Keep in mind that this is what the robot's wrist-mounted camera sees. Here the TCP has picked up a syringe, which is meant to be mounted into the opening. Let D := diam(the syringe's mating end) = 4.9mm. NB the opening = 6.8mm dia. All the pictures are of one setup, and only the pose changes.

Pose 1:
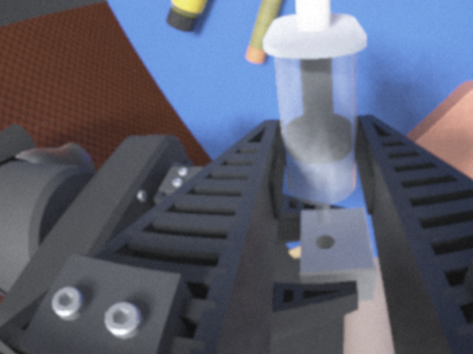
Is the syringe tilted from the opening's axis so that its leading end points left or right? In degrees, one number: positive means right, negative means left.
0
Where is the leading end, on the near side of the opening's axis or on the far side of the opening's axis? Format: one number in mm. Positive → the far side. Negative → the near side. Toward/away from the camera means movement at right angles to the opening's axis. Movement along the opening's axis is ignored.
0
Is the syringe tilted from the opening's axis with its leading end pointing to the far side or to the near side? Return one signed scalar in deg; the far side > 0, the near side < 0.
0

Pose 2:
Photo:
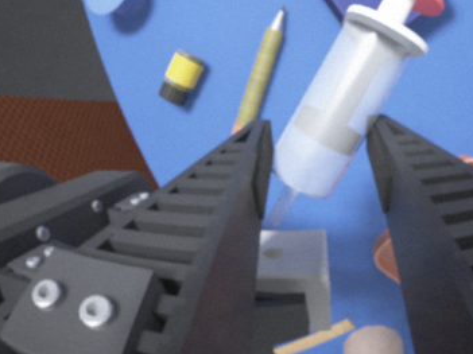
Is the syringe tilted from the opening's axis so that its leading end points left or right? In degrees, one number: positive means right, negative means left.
-31
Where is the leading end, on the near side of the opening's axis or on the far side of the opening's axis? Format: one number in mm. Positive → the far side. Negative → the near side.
2
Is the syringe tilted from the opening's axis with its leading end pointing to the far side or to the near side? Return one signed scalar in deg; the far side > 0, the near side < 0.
9

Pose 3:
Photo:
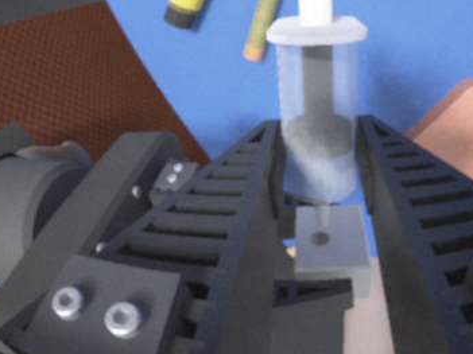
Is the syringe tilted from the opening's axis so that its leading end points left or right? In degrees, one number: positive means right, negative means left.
-1
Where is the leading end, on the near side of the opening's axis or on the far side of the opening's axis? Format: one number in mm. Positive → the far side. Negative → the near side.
-2
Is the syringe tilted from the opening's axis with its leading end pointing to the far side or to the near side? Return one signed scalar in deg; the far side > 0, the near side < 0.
-4

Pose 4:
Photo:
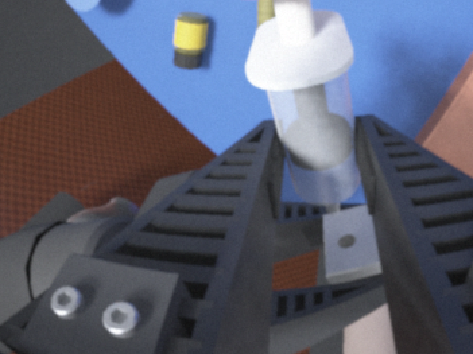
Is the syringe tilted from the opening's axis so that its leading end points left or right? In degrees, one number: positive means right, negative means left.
-6
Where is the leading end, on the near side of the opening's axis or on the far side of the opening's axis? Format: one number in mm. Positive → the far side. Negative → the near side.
2
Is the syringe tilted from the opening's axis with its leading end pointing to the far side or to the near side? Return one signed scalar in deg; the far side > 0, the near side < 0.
10

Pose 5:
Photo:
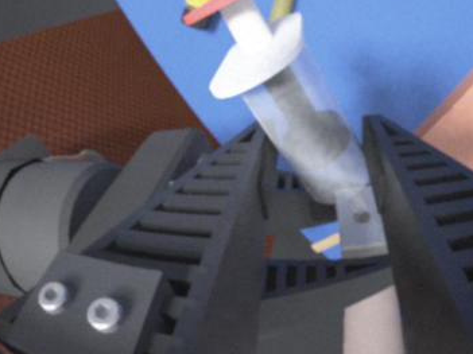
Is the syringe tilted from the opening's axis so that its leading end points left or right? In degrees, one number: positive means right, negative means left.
20
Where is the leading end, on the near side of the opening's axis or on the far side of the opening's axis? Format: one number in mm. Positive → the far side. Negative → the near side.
-4
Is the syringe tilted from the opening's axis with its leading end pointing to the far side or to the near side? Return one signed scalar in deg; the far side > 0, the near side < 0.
6

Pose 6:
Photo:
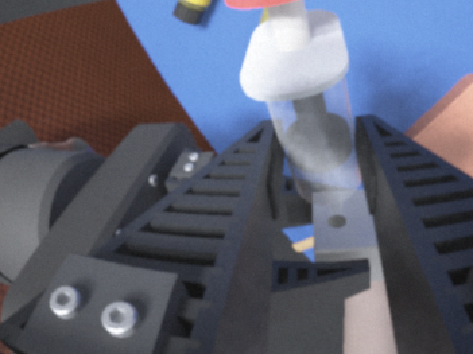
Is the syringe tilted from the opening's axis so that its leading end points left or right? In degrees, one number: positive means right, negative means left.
8
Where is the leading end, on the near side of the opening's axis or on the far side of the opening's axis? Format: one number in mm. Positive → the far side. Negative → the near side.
0
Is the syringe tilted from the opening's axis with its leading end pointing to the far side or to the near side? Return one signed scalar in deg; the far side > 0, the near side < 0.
11

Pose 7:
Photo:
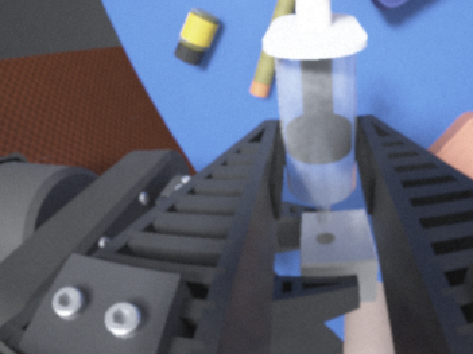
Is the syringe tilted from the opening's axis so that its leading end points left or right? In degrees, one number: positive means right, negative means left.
0
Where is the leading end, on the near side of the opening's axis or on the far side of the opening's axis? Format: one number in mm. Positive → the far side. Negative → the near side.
-2
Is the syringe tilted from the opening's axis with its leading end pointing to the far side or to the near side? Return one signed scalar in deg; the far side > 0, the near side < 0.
10

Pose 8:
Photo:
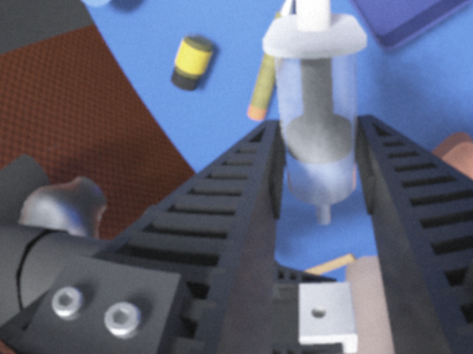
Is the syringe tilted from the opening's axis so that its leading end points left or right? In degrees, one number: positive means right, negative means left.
0
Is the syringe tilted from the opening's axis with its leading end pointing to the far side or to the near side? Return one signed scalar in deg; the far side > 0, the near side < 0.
0
